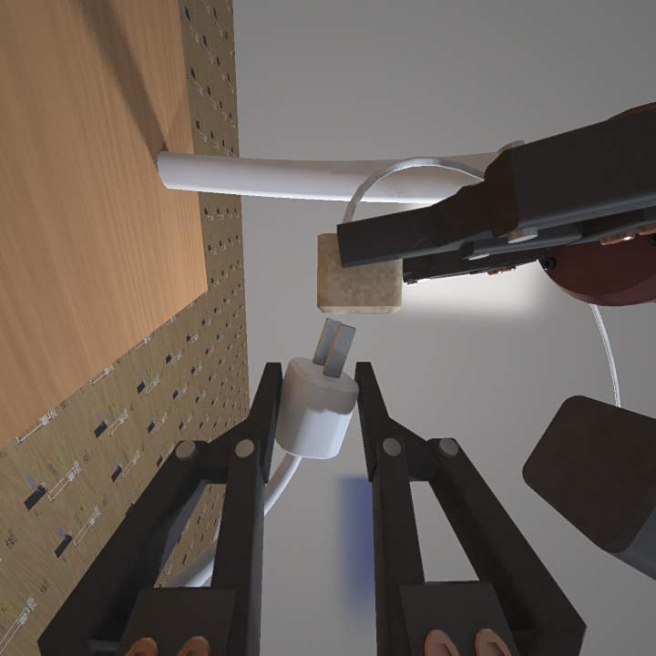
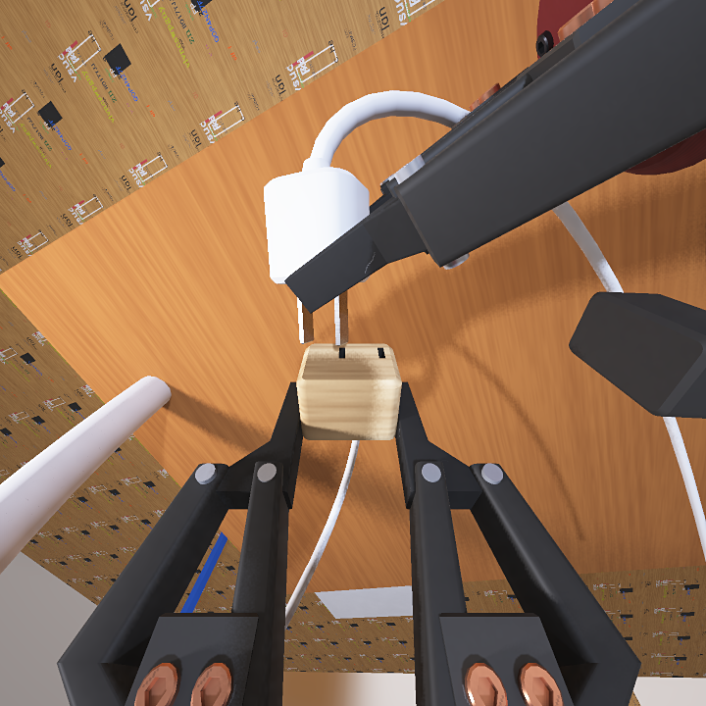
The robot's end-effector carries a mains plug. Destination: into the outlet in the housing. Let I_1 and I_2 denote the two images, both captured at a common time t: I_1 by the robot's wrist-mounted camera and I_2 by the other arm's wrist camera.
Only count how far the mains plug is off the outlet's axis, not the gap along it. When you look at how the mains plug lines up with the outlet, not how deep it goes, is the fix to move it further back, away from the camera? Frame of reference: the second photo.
No
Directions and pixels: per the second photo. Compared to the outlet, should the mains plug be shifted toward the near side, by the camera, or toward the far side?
Toward the near side, 1 mm.
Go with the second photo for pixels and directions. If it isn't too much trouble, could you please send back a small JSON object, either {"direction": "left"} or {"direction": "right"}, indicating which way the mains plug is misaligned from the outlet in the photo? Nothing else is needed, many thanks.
{"direction": "left"}
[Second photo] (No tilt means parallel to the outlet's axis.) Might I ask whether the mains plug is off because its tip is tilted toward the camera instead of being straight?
Yes
